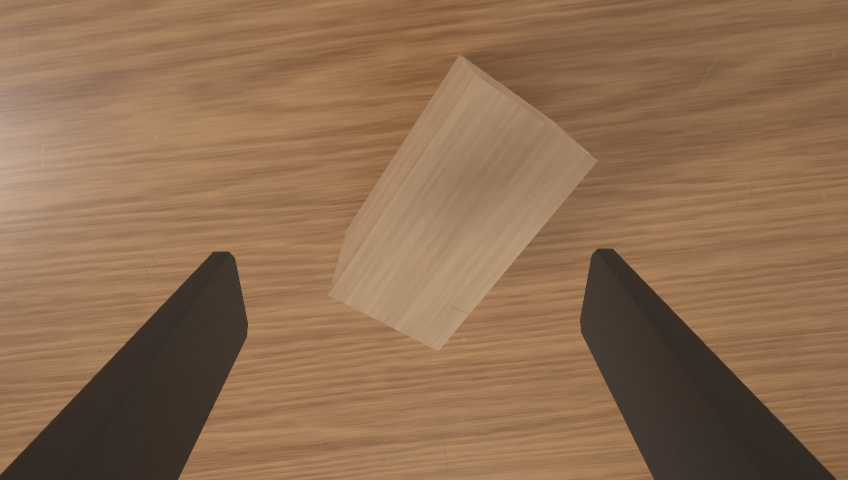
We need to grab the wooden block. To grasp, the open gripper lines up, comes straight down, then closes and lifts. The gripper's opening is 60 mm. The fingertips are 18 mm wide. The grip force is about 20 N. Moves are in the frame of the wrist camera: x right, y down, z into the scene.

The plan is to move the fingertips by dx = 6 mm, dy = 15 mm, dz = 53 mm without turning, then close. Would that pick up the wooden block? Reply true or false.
false

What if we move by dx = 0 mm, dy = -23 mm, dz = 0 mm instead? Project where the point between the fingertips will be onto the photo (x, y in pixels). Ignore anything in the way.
(414, 160)

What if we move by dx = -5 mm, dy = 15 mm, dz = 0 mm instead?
(387, 376)
